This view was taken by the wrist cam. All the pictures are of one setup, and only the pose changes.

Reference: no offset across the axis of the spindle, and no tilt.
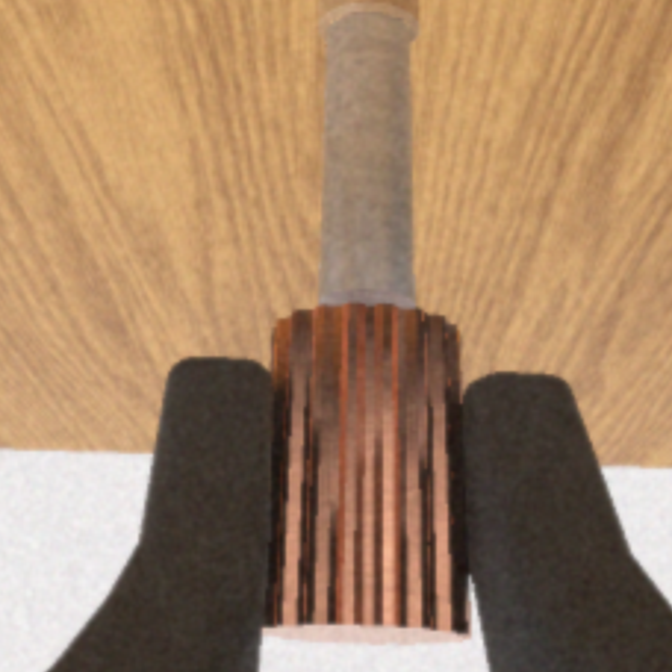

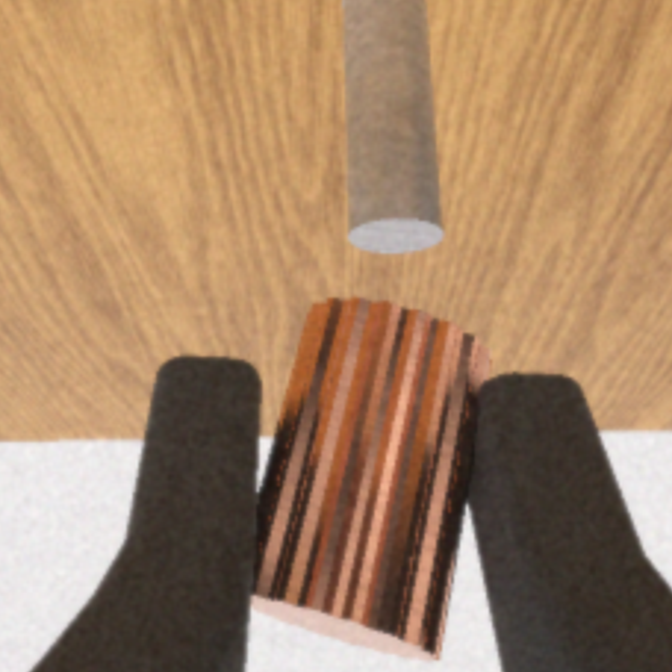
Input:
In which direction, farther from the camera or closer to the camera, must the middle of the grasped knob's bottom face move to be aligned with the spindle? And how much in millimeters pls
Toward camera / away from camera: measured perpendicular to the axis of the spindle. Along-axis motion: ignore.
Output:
1 mm closer
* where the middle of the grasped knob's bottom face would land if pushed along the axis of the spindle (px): (394, 242)

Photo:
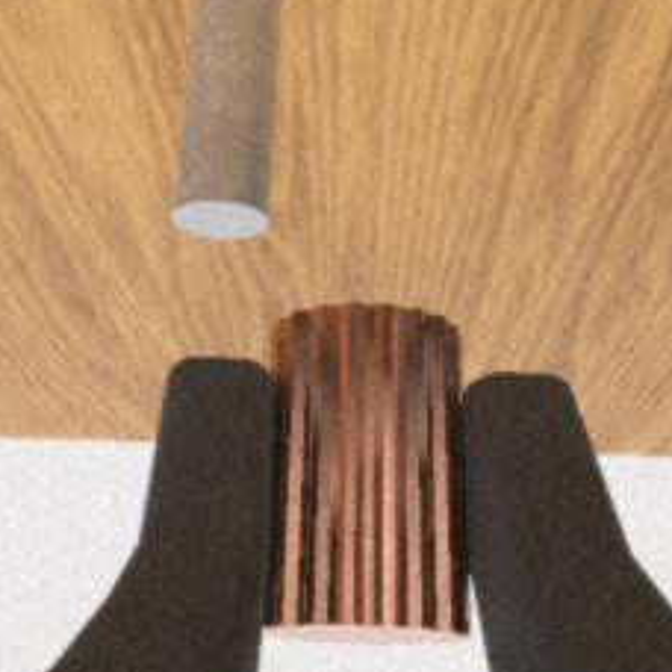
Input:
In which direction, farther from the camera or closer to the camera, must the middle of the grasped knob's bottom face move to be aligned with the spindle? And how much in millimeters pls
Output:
4 mm closer
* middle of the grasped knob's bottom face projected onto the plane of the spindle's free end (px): (367, 243)

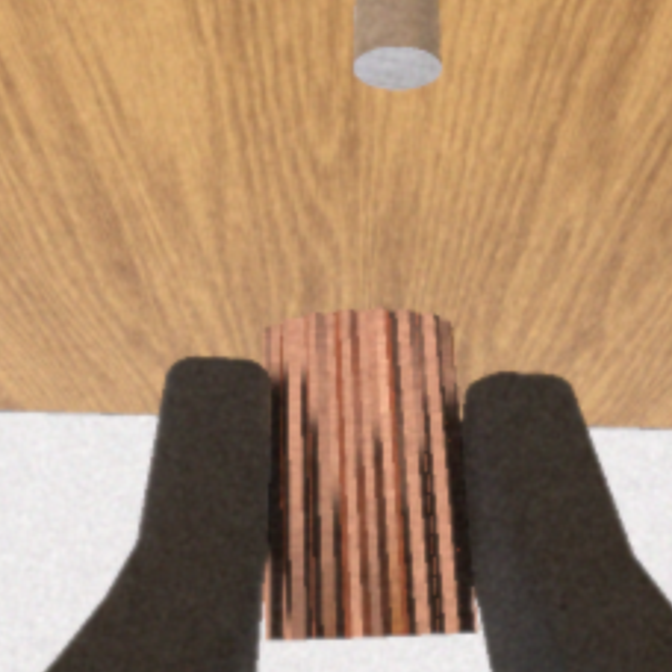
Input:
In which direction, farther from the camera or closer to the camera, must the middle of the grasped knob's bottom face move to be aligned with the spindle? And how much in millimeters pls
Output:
2 mm closer
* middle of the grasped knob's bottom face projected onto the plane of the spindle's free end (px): (361, 79)

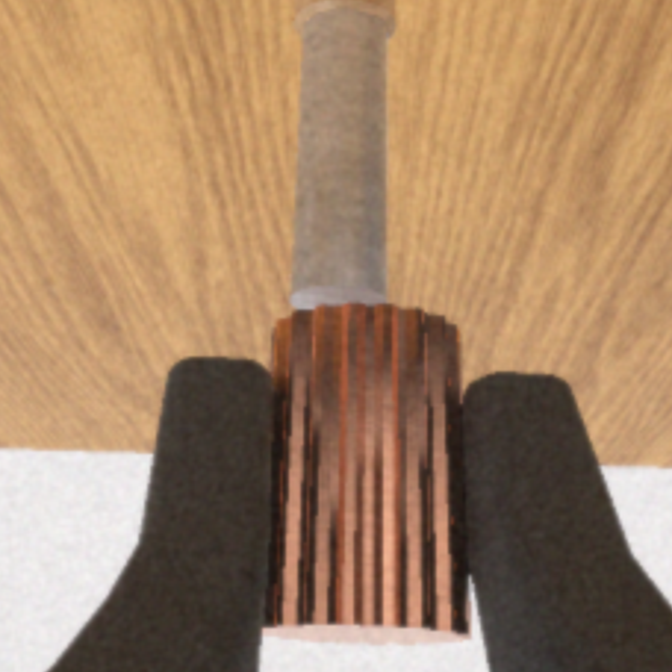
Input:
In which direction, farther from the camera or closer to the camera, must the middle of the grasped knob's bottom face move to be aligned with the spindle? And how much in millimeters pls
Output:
0 mm
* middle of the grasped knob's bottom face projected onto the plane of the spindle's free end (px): (366, 302)

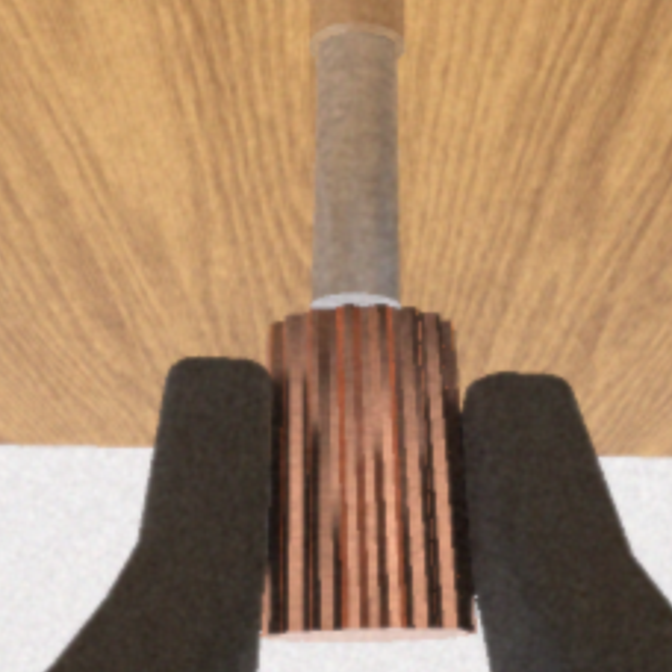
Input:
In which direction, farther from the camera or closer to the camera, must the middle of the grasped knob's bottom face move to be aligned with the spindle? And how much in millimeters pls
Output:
7 mm farther
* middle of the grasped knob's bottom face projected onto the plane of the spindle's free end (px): (360, 280)

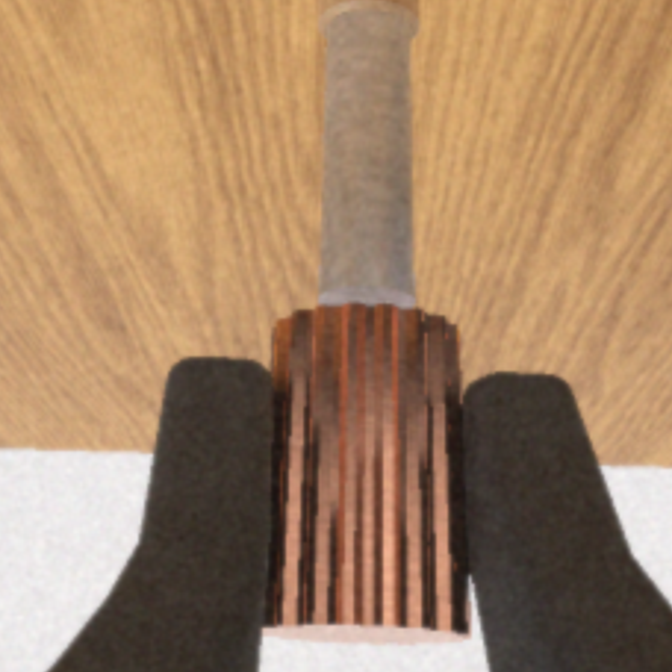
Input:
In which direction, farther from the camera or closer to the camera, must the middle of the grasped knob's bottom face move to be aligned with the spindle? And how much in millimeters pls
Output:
0 mm
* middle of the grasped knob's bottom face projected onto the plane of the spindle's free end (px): (366, 301)

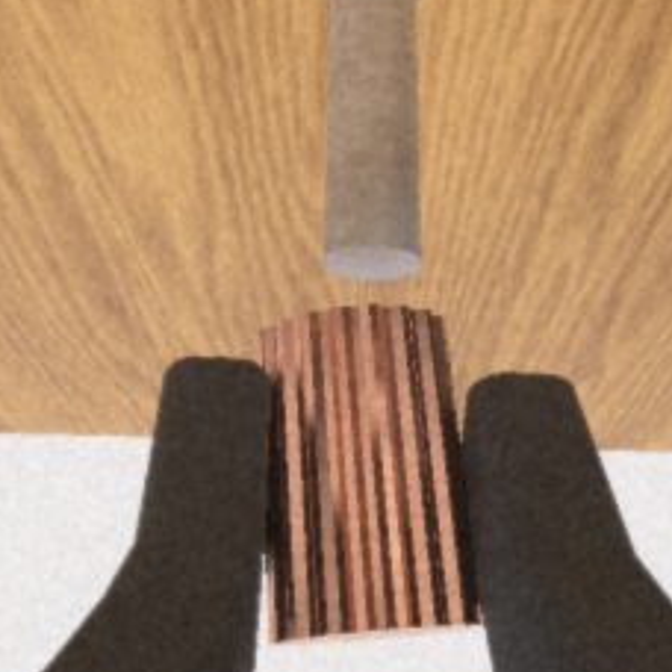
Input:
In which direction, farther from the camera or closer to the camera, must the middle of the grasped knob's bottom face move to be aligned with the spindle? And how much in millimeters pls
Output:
4 mm closer
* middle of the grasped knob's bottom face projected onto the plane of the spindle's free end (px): (352, 278)
